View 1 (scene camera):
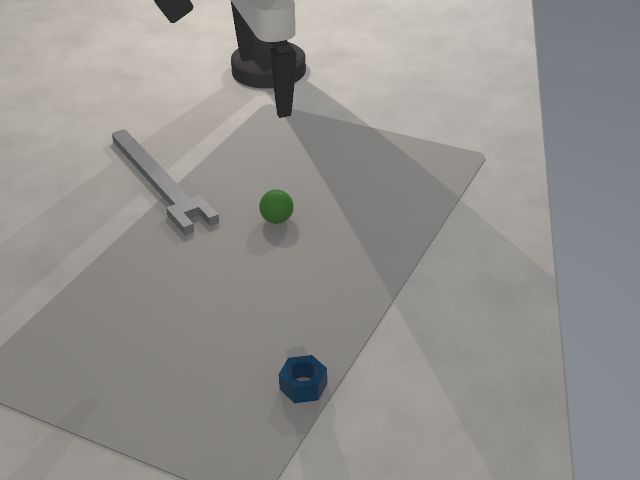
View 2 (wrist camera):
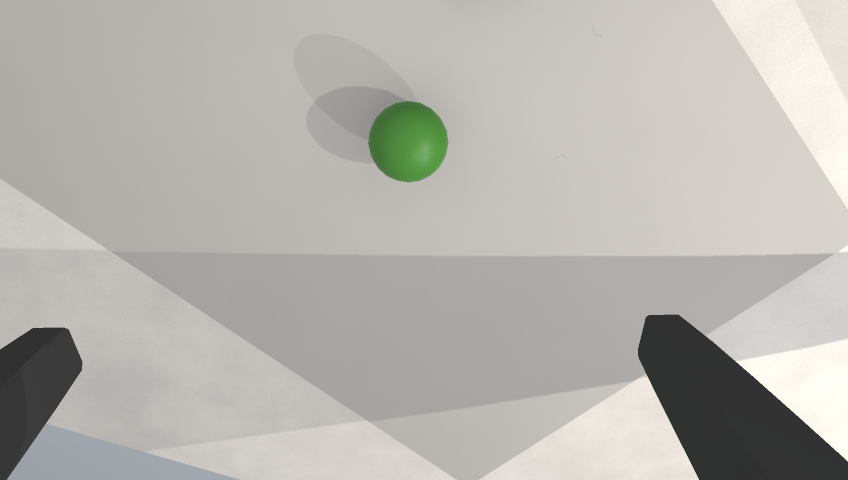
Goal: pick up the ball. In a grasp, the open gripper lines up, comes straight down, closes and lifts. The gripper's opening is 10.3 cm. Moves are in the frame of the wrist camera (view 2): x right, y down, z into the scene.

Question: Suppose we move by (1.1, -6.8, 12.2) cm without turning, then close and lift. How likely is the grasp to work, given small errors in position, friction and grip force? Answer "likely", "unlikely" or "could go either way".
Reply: likely

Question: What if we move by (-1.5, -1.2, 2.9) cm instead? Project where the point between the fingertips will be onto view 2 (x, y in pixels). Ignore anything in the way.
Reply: (314, 265)

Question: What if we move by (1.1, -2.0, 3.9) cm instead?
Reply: (422, 233)

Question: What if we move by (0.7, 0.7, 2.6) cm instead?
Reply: (405, 346)

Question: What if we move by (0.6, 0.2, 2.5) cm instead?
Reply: (401, 327)
